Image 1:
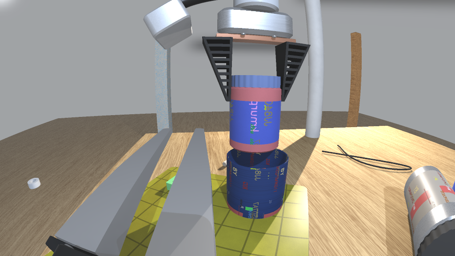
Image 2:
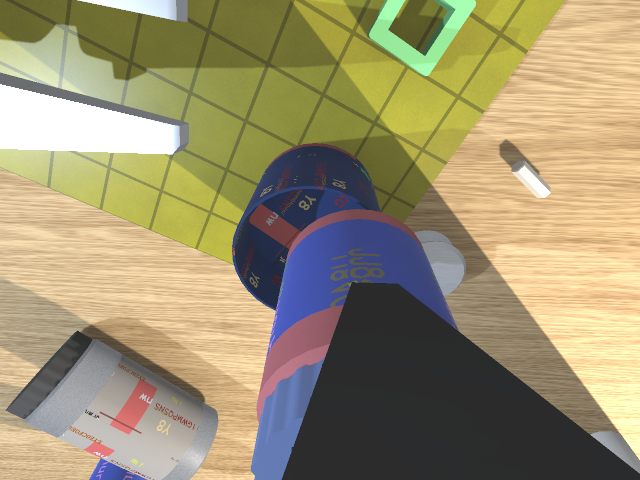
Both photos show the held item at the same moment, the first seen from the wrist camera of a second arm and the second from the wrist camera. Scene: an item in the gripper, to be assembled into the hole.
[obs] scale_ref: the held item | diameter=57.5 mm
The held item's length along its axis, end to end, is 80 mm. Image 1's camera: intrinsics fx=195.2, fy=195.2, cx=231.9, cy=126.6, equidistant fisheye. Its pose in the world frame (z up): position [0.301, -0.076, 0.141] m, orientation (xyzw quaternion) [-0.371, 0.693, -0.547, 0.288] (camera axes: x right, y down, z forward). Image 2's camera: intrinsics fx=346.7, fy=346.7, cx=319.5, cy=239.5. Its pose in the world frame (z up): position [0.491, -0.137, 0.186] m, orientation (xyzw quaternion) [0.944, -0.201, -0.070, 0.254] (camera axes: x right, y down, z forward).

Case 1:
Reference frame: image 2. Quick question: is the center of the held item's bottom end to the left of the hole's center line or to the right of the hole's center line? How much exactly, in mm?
right, 18.7 mm
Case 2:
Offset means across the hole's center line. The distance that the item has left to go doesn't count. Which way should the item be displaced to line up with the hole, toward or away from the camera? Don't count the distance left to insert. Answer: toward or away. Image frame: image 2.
toward
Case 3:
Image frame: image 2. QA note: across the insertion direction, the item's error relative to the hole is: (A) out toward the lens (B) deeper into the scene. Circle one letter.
B
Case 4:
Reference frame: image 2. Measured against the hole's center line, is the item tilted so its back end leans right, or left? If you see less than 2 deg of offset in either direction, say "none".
none
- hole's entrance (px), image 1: (257, 155)
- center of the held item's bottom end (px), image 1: (253, 144)
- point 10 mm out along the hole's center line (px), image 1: (258, 146)
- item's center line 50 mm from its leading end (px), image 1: (255, 102)
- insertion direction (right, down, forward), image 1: [-0.01, 0.97, 0.24]
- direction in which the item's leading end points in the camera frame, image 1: [-0.01, 0.97, 0.24]
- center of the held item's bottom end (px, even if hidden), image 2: (354, 269)
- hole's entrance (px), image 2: (310, 260)
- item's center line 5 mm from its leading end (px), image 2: (355, 276)
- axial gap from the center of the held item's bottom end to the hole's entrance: 5.6 mm
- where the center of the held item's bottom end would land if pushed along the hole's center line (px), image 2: (354, 262)
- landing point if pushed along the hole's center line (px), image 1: (253, 149)
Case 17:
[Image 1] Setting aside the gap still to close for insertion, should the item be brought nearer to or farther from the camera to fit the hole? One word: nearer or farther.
nearer
